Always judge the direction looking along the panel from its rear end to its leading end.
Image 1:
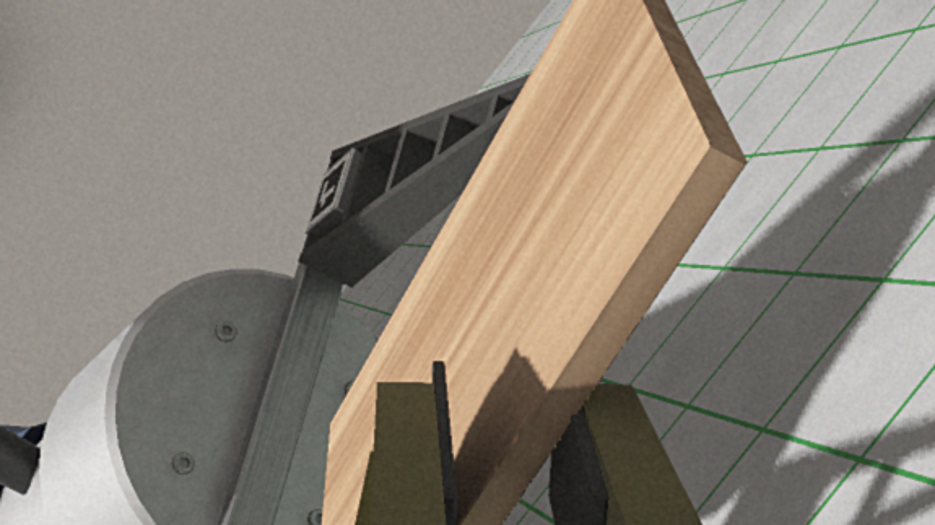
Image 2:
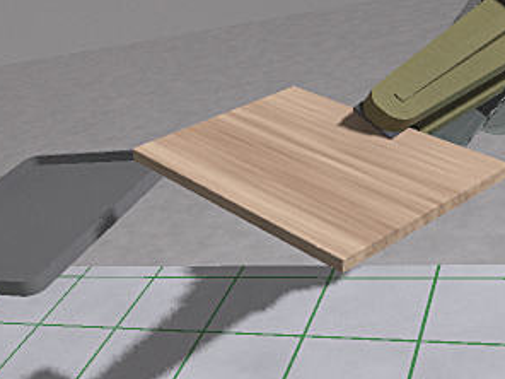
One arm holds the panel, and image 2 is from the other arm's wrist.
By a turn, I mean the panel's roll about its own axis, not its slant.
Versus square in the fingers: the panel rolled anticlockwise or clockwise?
Clockwise
